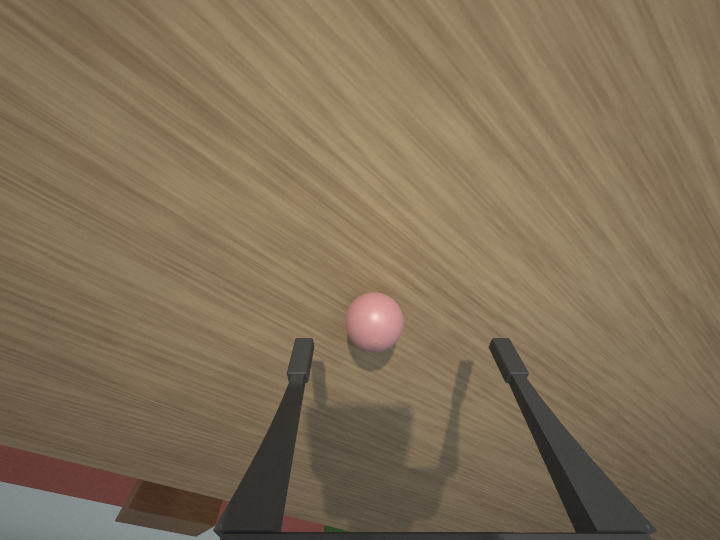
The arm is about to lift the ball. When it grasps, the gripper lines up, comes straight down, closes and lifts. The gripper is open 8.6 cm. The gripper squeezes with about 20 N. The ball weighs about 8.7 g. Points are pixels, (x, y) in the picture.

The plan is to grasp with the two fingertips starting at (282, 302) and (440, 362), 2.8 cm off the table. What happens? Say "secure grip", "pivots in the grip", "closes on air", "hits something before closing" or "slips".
slips
